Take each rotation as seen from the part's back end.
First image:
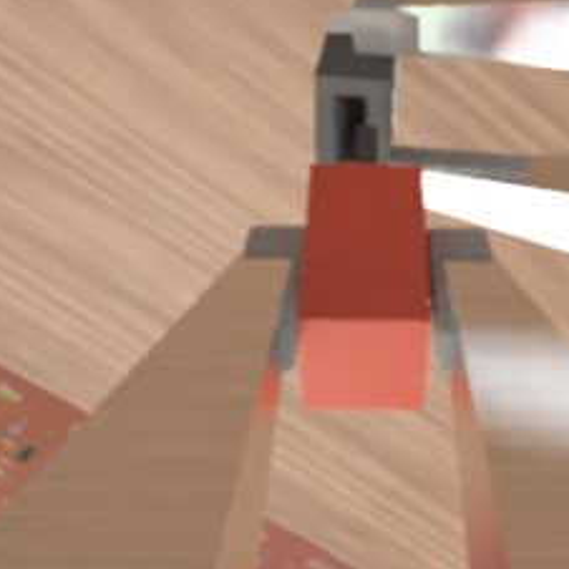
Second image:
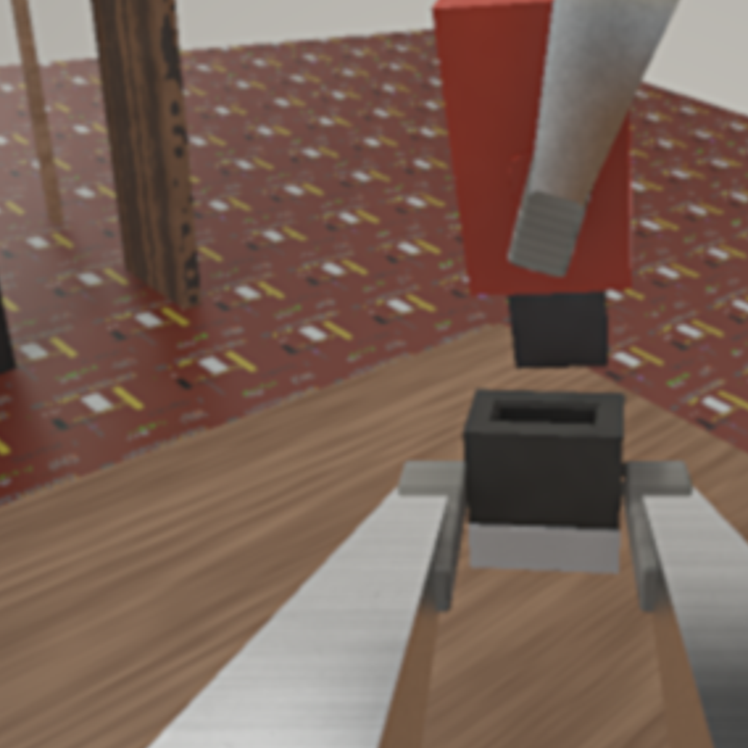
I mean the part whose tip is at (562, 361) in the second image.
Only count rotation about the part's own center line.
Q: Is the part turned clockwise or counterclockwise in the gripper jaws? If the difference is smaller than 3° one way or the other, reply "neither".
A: neither

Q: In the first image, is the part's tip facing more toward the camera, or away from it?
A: Away
